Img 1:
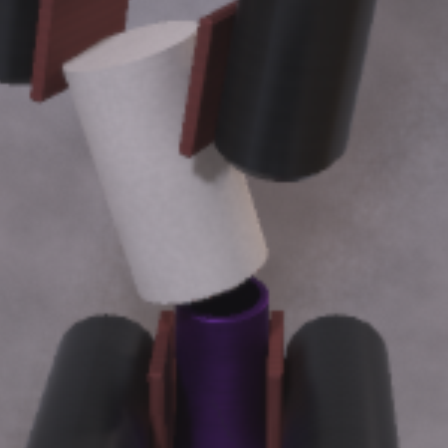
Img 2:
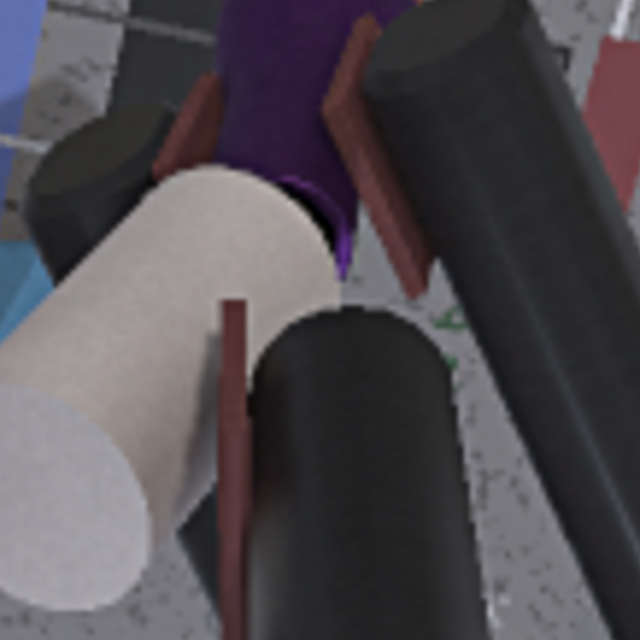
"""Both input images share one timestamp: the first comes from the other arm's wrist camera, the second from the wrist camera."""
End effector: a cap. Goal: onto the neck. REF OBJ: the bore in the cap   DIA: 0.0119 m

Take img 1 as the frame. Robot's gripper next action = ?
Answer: Swing the cap's back end 16 degrees right and 9 degrees towards the camera, pivoting on its leading end. Shift the cap 2.2 mm right and 0.7 mm towards the camera. Then push it straight on.
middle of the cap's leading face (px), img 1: [203, 272]
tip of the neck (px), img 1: [221, 294]
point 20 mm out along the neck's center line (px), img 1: [221, 146]
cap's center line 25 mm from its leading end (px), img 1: [141, 79]
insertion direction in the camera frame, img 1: [-0.02, 0.91, 0.42]
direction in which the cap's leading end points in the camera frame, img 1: [0.27, 0.92, 0.28]
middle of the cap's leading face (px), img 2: [236, 269]
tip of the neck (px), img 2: [272, 246]
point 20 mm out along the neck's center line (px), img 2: [239, 409]
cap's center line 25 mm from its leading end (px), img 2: [66, 461]
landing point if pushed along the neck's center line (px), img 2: [241, 249]
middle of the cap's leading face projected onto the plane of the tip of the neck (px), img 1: [203, 291]
